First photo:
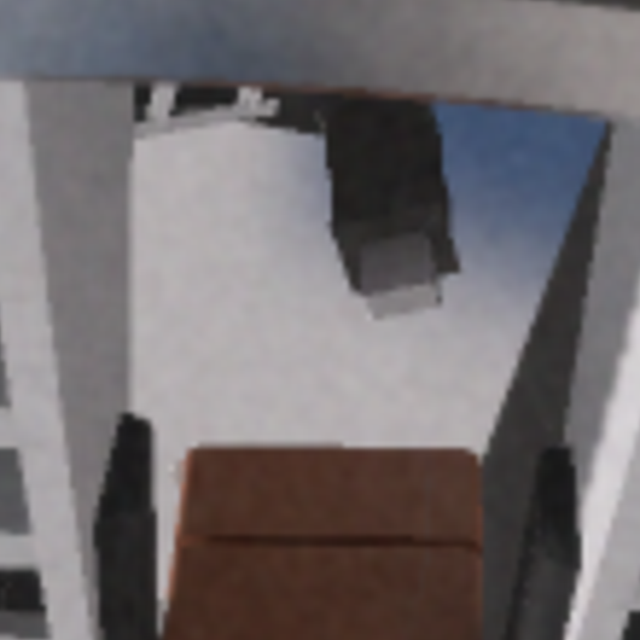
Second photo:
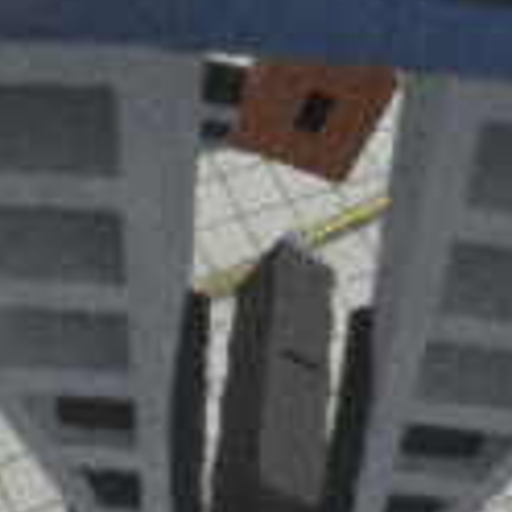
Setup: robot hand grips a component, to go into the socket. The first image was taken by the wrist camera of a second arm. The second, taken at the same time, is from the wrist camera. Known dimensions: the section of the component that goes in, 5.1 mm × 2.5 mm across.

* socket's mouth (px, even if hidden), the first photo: (335, 527)
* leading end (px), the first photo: (402, 301)
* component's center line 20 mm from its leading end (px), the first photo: (384, 135)
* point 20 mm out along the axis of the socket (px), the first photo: (349, 308)
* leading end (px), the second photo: (288, 247)
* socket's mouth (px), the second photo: (314, 112)
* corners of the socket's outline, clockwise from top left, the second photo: (310, 88), (337, 98), (317, 135), (291, 126)
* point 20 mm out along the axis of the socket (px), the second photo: (300, 217)
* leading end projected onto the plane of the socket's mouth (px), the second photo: (303, 135)
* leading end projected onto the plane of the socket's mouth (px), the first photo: (394, 529)

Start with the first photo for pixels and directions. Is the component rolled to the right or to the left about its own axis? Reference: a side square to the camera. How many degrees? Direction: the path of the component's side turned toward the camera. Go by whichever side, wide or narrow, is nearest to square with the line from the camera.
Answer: left, 9 degrees

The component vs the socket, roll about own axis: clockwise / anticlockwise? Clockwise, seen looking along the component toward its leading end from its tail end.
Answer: clockwise

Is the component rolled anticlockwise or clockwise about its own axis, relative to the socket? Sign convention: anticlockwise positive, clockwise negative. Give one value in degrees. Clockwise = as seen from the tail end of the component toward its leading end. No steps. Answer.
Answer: -13

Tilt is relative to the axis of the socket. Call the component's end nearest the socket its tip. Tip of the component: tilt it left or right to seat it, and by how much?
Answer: Left by 5°

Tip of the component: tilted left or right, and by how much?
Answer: Right by 5°

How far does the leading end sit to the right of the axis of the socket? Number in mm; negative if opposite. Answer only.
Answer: +4
